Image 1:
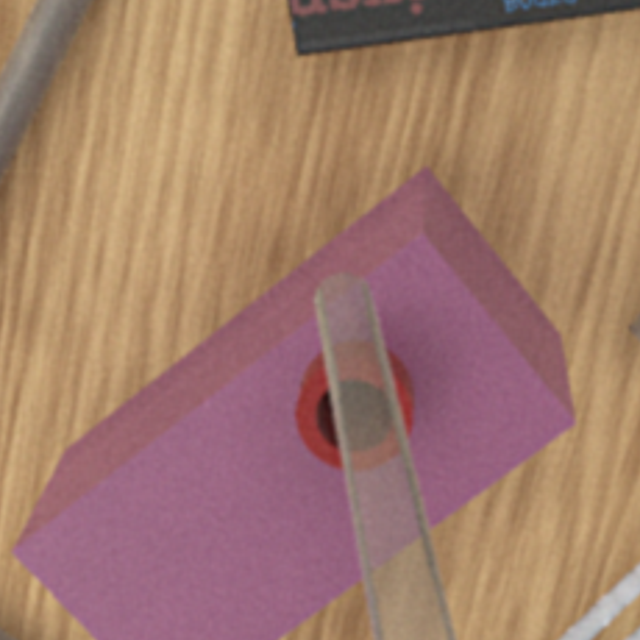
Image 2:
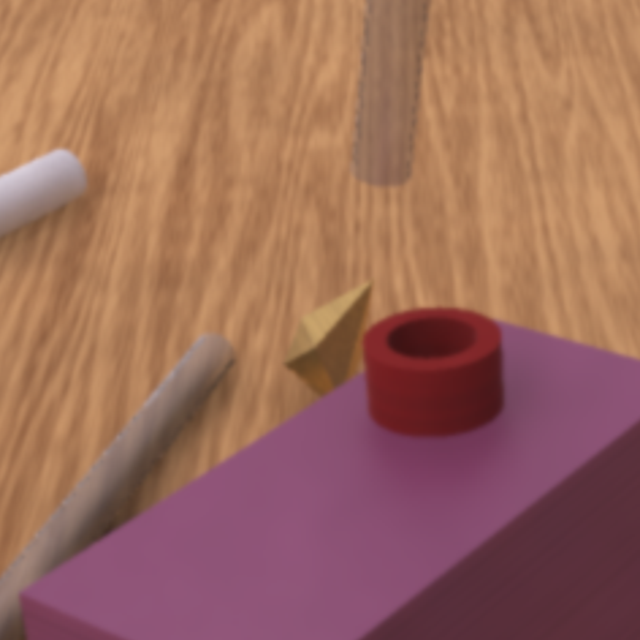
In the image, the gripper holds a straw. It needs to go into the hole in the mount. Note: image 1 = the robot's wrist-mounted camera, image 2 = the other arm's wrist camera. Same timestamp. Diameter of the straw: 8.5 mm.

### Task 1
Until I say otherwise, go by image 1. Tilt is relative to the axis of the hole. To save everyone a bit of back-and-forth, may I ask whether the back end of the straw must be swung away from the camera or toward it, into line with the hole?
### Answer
Toward
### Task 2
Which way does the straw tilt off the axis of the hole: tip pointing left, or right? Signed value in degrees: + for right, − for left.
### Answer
-9
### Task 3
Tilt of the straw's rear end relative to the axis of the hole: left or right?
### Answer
Right
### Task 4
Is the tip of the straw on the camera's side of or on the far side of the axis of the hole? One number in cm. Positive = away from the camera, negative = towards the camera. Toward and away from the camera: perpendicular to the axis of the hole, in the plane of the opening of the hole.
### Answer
-2.3
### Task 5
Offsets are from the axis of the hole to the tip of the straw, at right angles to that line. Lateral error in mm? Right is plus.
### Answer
-4 mm
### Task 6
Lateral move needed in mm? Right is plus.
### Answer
4 mm
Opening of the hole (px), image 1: (354, 416)
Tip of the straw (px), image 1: (343, 299)
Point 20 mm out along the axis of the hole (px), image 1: (347, 462)
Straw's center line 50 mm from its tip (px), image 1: (377, 458)
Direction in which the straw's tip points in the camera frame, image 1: [-0.14, -0.49, 0.86]
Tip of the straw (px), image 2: (381, 173)
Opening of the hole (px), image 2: (432, 337)
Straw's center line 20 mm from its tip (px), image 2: (394, 37)
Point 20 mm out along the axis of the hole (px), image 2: (423, 197)
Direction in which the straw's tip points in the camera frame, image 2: [-0.10, 0.82, 0.56]
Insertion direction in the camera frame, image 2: [0.06, 0.86, 0.50]
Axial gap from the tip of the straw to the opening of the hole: 1.5 cm
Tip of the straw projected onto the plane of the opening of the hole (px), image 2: (388, 269)
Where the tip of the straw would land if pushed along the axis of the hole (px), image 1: (349, 272)
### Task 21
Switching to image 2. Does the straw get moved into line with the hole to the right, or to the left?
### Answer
right
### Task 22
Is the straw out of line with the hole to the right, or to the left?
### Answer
left
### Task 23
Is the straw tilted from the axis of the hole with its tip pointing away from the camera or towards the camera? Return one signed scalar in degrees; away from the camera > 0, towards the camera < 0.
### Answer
5
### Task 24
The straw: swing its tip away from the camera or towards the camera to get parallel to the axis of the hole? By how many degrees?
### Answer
Towards, 5 degrees
